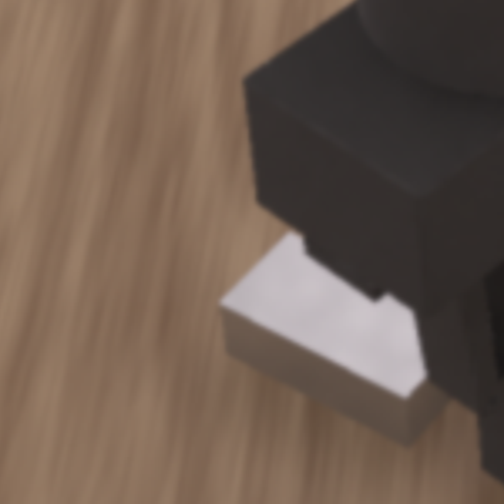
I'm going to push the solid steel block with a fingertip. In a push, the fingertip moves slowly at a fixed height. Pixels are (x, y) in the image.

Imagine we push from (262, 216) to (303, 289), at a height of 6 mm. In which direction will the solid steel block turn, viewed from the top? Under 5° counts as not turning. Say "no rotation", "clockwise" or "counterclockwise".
no rotation
